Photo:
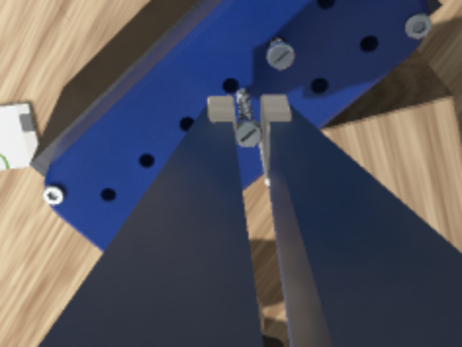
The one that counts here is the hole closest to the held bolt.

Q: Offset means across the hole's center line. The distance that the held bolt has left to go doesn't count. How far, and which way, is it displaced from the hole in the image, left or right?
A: 2 mm right
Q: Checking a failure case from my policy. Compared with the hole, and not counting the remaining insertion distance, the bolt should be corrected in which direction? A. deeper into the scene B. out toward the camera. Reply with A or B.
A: B
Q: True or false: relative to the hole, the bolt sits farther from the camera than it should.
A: True
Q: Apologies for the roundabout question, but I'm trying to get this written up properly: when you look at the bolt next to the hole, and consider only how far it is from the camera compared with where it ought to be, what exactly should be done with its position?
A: Move it closer to the camera
